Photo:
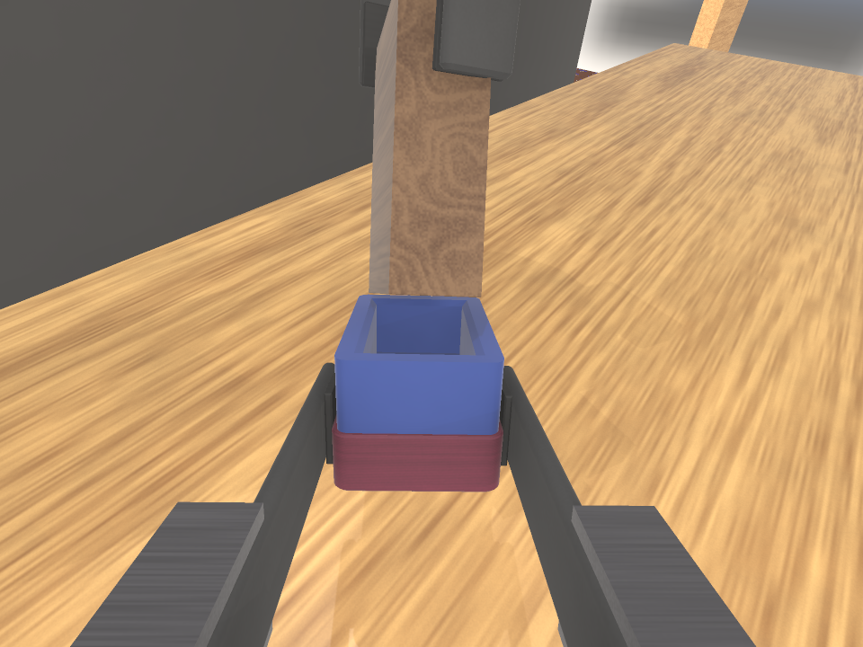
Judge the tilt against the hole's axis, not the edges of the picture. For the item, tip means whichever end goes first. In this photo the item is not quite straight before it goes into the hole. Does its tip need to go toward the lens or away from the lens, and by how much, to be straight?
Away from the lens, 15°
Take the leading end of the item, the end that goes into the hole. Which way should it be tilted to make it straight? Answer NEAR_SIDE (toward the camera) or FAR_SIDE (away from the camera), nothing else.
FAR_SIDE
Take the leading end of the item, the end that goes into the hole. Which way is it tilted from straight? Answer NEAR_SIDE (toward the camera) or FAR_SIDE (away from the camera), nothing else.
NEAR_SIDE
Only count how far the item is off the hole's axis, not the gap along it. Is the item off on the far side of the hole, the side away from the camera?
Yes
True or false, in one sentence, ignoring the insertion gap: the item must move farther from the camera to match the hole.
False, it must not move farther from the camera.
